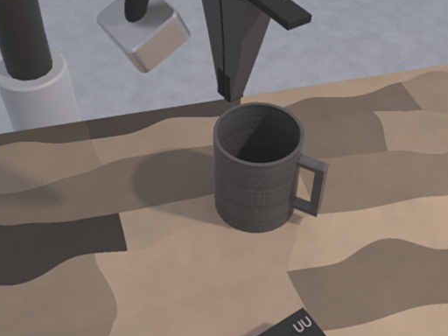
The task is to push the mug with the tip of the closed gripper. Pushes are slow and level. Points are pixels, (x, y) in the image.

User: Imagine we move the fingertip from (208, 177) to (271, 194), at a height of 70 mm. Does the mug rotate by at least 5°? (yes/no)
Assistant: yes

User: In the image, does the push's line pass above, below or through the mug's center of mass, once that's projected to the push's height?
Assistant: Below it

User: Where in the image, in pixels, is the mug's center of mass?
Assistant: (261, 175)
